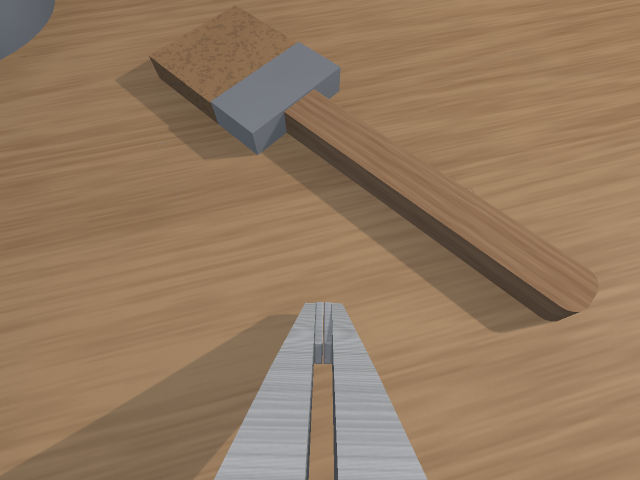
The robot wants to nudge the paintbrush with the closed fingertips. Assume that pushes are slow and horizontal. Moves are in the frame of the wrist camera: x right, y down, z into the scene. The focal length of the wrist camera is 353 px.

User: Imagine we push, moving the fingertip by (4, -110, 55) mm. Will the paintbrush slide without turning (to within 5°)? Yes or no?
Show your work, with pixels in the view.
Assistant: The push goes from (323, 311) to (330, 61).
In the view, it goes mostly up.
The center of mass is at (306, 115).
The push's line passes right of the center of mass.
Pushing up, right of the center of mass, turns it counterclockwise.
Answer: No
